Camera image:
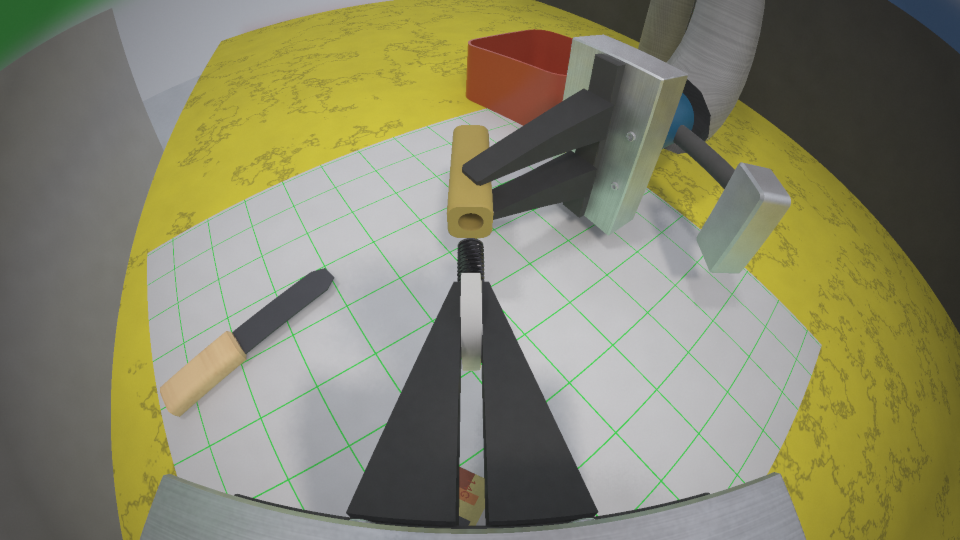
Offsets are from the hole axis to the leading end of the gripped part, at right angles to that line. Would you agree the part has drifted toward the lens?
Yes

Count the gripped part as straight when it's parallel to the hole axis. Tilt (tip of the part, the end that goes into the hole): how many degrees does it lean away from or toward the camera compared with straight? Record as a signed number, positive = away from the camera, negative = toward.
-7°

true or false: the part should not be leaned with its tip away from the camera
false
